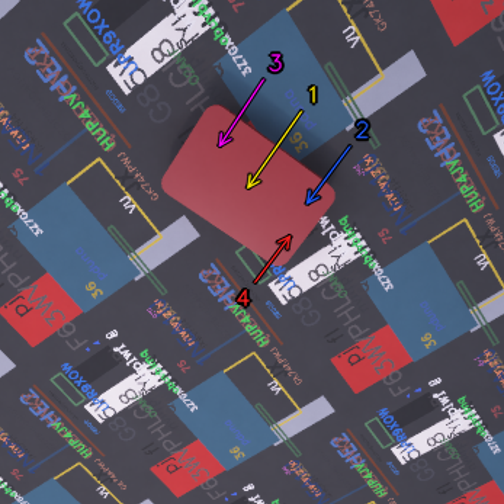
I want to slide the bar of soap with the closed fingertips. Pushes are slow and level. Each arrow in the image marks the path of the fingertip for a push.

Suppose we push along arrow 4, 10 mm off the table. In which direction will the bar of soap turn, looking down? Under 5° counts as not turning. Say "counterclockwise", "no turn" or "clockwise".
counterclockwise
